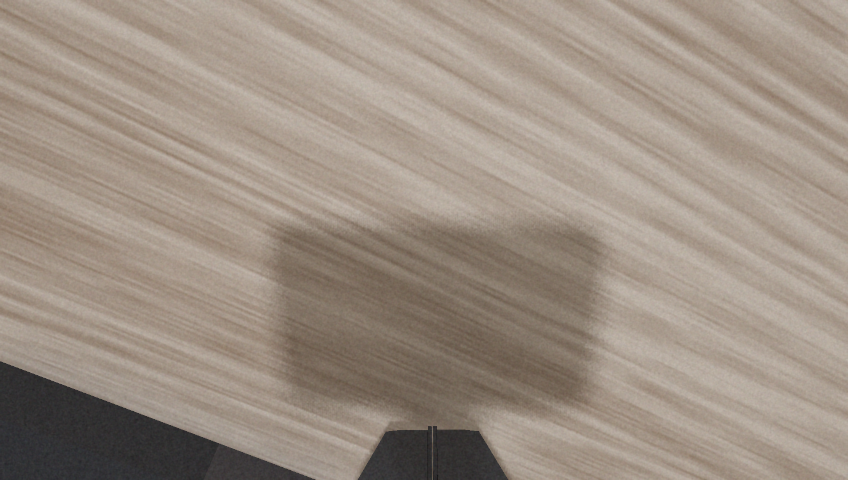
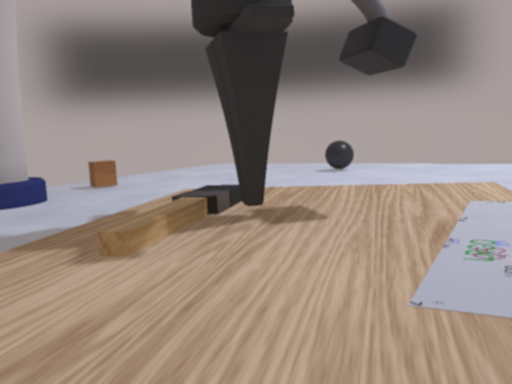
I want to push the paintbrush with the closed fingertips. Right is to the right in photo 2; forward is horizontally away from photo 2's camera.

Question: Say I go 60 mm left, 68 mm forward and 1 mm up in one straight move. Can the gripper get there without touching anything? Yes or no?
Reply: No
